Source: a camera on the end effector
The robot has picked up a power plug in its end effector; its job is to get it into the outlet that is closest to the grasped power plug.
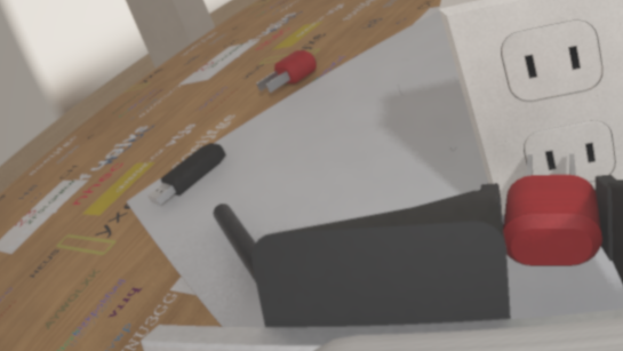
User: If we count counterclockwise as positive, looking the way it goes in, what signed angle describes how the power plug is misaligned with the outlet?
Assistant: -9°
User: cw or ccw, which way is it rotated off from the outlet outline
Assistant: cw
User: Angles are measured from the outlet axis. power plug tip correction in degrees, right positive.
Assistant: -4
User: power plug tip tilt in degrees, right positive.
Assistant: 4
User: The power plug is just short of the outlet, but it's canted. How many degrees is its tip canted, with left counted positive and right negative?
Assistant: -4°
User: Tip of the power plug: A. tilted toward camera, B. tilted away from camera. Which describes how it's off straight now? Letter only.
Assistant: B
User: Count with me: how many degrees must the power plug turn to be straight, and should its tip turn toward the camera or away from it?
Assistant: 3 degrees, toward the camera.
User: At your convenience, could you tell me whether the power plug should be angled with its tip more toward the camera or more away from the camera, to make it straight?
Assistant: Toward
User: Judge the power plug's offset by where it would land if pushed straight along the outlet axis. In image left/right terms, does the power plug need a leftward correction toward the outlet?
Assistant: No
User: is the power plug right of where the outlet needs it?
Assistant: no
